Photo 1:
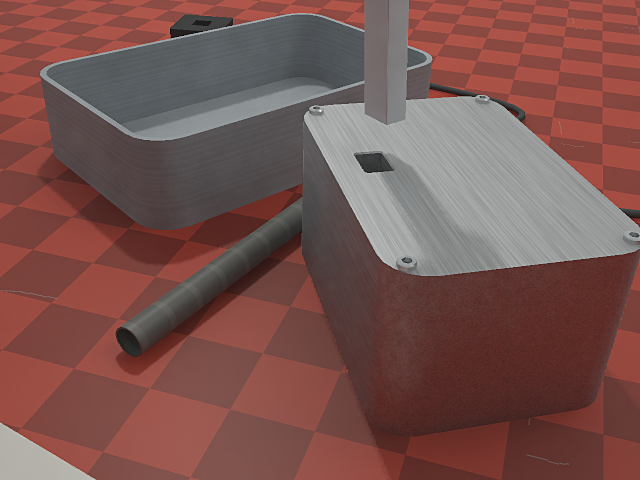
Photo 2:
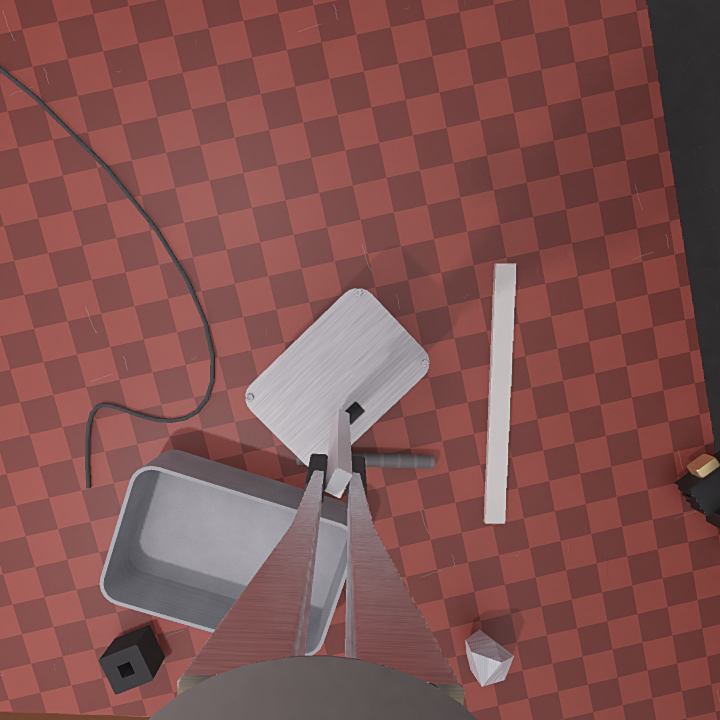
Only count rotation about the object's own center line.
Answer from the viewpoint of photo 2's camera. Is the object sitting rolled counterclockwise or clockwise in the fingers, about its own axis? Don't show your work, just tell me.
Clockwise
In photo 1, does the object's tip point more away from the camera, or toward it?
Away
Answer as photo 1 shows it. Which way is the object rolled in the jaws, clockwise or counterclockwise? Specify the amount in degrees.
23.0° clockwise
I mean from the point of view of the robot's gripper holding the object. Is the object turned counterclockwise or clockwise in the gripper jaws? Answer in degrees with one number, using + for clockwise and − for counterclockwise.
23.0
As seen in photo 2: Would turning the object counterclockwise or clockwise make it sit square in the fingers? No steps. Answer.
Counterclockwise
